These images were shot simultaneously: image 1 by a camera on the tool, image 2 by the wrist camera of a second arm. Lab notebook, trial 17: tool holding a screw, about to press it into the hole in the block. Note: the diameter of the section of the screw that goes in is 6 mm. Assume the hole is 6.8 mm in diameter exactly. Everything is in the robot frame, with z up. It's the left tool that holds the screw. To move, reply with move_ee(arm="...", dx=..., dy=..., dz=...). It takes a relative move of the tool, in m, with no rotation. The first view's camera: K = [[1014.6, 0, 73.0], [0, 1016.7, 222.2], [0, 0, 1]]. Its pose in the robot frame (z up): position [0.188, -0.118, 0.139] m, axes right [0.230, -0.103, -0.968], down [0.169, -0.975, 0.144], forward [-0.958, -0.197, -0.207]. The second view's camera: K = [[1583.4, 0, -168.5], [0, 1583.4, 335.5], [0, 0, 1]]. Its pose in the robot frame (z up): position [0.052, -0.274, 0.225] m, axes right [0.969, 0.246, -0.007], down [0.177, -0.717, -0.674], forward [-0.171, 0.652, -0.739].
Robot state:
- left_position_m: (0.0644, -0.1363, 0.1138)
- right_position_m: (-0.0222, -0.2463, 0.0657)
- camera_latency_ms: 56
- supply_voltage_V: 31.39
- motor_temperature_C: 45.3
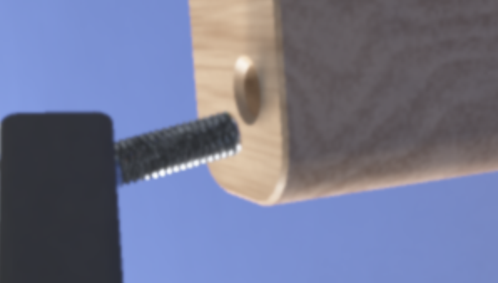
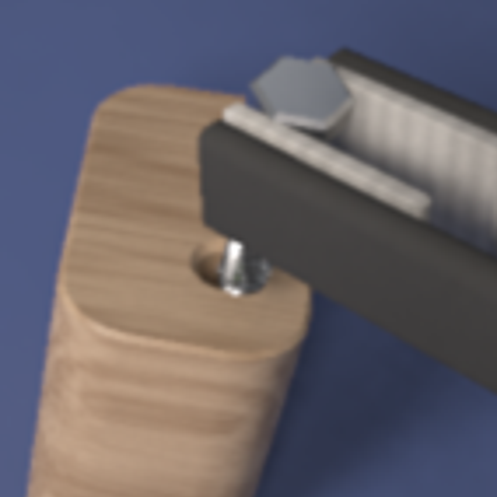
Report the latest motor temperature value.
45.3 C
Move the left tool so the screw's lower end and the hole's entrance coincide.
move_ee(arm="left", dx=-0.0017, dy=0.0048, dz=-0.0030)
